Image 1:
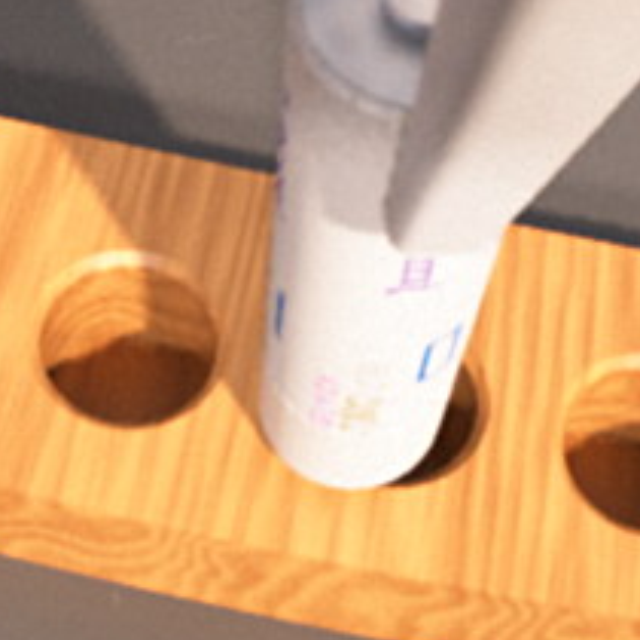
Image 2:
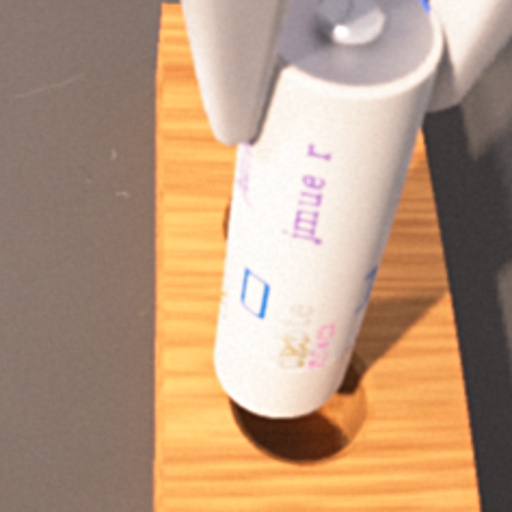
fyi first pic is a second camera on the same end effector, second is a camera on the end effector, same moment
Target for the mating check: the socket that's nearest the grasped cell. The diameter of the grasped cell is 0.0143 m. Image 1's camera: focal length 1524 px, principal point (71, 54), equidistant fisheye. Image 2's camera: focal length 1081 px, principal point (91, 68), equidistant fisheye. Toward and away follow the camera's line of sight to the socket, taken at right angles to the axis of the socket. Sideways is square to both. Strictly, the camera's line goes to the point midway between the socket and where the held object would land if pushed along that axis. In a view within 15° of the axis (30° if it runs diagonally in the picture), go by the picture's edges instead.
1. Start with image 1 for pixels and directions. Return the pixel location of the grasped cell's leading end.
(349, 405)

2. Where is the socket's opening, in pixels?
(392, 393)

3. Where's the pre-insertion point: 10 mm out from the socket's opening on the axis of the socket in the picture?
(415, 335)

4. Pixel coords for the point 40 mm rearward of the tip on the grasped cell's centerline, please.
(406, 116)

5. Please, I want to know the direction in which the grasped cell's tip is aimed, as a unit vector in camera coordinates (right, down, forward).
[0.07, 0.60, 0.80]

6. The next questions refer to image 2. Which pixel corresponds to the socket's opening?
(303, 396)

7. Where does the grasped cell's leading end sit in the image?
(280, 360)

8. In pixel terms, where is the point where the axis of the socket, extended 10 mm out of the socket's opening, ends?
(321, 356)

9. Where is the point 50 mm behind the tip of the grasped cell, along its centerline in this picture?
(348, 22)

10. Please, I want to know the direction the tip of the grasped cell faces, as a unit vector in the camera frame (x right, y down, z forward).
[0.03, 0.70, 0.71]

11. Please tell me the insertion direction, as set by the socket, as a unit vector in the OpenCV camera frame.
[-0.01, 0.65, 0.76]

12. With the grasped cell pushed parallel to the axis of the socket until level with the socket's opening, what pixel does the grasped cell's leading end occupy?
(277, 367)

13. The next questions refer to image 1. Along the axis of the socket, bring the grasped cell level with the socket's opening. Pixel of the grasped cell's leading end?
(345, 415)

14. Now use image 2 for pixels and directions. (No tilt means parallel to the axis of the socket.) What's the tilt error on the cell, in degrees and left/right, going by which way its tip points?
4° right

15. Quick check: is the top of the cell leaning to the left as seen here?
Yes.

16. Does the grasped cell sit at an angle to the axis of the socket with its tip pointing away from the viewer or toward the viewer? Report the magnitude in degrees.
toward, 2°

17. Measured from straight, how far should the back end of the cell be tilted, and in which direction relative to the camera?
2°, toward the camera

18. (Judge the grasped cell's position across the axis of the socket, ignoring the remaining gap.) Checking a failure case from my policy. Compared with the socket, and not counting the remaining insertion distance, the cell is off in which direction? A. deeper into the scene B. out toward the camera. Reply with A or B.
A

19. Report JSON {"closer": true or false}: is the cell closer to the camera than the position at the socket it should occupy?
{"closer": false}

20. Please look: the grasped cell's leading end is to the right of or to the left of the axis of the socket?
left

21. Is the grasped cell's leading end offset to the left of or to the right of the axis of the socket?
left
